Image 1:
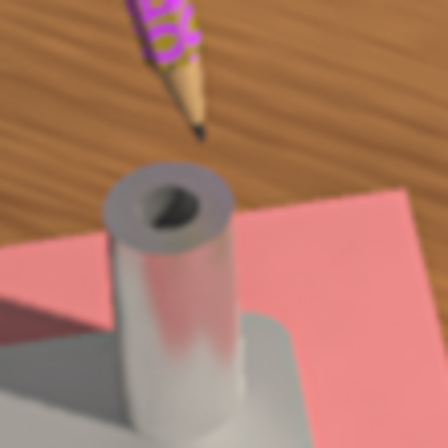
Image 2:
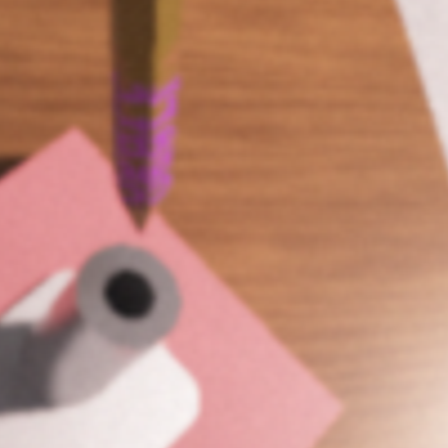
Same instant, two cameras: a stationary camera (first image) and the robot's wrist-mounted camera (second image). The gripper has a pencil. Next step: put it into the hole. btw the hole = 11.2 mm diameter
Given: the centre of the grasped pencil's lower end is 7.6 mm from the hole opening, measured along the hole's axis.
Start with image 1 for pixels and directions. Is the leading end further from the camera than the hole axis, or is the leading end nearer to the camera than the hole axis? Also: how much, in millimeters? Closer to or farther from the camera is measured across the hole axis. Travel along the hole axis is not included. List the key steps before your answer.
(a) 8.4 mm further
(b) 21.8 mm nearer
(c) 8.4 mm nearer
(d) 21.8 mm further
Image 1: leading end at (202, 140), hole at (168, 207)
Image 2: leading end at (139, 231), hole at (129, 294)
Let g be the gap along the axis, d the offset away from image 1's camera, and s the offset to the right in image 1
s ≈ 6.7 mm
In image 1 it looks 11.2 mm out along the axis: 0.71 g + 0.71 d = 11.2
In image 2 it looks -7.2 mm across the axis (right is positive): -0.99 d + 0.16 s = -7.2
Solving: g = 7.4 mm, d = 8.4 mm
=> a
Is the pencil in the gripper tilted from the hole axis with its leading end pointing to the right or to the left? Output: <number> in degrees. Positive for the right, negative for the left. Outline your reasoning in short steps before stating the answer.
Leading end at (202, 140)
20 mm back along its center line: (171, 46)
If it were straight, that would be at (197, 58)
The difference has a component of 25.6 px to the left
At about 5.73 px/mm, that's 25.6 / 5.73 = 4.5 mm
Its top leans asin(4.5 / 20) = 13° that way, so its leading end points to the right
=> 13
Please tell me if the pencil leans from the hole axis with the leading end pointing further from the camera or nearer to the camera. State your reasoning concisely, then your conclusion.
Leading end at (202, 140)
20 mm back along its center line: (171, 46)
If it were straight, that would be at (197, 58)
The difference has a component of 18.4 px further from the camera
At about 3.87 px/mm, that's 18.4 / 3.87 = 4.8 mm
Its top leans asin(4.8 / 20) = 14° that way, so its leading end points nearer to the camera
=> nearer
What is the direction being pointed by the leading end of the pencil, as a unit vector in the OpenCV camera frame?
[0.23, 0.89, 0.39]
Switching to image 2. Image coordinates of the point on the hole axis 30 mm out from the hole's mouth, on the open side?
(184, 236)
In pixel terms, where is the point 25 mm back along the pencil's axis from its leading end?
(141, 169)
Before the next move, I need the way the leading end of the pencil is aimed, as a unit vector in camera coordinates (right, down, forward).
[-0.08, 0.61, 0.79]
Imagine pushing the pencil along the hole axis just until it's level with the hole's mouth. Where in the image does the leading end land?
(127, 246)
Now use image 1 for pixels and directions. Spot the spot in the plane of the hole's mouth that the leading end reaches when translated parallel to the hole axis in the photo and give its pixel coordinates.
(204, 171)
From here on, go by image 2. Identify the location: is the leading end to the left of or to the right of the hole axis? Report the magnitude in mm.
1.0 mm left
